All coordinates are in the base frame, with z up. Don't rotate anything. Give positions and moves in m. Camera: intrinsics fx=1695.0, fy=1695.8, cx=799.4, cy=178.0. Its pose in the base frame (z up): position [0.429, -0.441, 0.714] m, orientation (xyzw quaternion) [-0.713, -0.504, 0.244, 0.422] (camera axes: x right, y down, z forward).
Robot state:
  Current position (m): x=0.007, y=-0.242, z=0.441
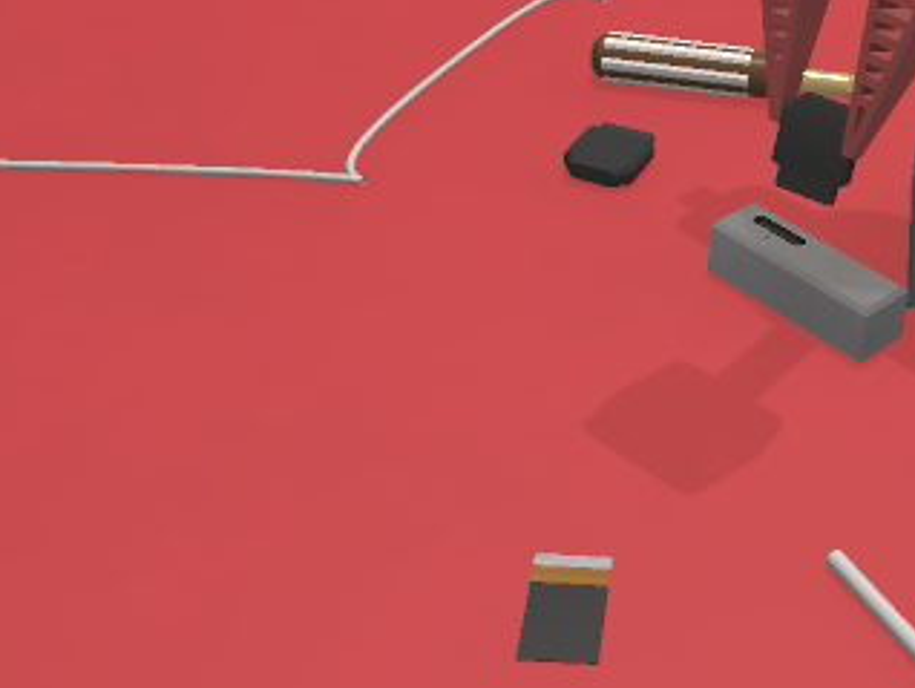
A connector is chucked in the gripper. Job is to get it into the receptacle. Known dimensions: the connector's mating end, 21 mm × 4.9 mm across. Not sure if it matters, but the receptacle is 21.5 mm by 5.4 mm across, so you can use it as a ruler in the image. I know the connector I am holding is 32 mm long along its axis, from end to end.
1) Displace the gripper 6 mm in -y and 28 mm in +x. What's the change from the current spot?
x=0.028, y=-0.006, z=0.000
